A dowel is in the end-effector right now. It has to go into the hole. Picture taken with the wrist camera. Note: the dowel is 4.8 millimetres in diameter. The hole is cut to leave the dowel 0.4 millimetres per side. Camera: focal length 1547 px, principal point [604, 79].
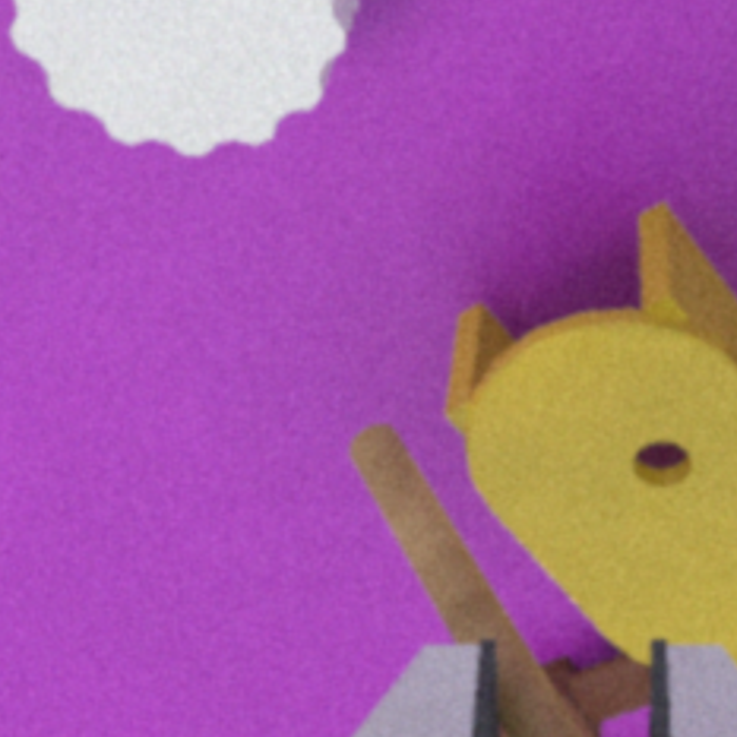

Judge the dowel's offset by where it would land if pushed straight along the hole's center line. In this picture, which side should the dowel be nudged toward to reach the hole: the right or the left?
It should be nudged toward the right.

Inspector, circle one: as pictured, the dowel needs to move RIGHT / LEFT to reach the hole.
Right

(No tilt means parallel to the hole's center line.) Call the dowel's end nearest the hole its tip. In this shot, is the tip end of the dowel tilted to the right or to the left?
It's tilted to the left.

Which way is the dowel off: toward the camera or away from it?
Toward the camera, 2 mm.

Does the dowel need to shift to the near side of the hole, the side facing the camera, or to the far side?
far

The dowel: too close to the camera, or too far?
Too close
